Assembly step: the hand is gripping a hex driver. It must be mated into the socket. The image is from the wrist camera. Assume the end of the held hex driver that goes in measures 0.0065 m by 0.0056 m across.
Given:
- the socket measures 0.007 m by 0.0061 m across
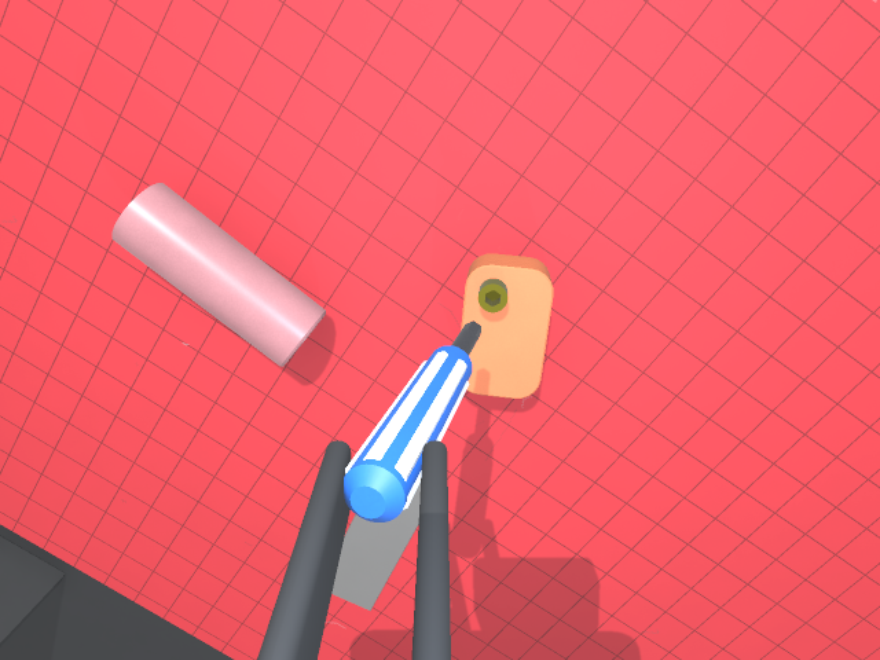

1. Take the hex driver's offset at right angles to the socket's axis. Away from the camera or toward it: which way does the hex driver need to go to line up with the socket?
toward
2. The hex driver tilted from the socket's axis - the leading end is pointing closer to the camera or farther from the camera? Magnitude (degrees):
0 degrees
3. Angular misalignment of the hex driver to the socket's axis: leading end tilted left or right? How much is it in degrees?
right, 8 degrees
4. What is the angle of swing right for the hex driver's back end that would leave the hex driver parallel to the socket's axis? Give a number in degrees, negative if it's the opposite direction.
8
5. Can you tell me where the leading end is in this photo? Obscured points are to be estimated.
x=473, y=329
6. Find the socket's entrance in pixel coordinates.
x=492, y=298
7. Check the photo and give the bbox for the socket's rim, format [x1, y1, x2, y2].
[484, 290, 500, 306]
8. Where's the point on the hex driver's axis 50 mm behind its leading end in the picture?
x=438, y=386
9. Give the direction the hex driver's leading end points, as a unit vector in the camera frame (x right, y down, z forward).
[0.24, -0.32, 0.92]
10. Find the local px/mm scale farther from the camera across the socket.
2.4
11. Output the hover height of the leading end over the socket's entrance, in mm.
36 mm
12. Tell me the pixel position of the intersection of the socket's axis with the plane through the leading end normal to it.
x=490, y=328
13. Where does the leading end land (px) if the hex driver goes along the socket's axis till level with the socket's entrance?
x=477, y=298
